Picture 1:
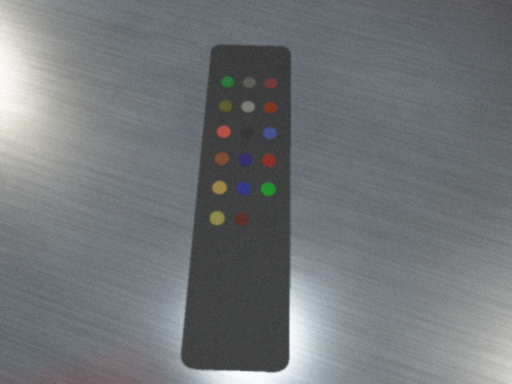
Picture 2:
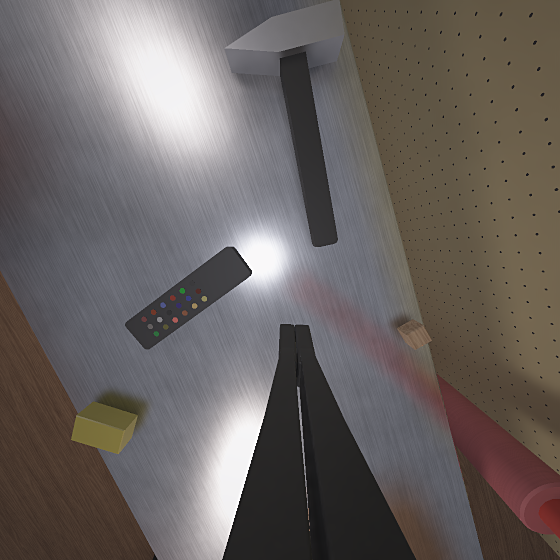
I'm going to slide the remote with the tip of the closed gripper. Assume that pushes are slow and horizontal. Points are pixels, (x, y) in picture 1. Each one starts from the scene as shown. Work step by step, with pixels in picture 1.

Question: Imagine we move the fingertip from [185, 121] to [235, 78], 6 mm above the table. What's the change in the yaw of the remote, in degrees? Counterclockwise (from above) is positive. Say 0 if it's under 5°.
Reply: Center of mass: [244, 188]
Looking along the push, its line passes 54 mm left of the center of mass.
Pushing on the left turns it clockwise.
Answer: -12

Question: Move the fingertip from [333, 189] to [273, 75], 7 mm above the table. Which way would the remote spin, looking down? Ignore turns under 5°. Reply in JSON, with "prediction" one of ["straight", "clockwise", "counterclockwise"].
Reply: Center of mass: [244, 188]
Looking along the push, its line passes 43 mm right of the center of mass.
Pushing on the right turns it counterclockwise.
Answer: {"prediction": "counterclockwise"}
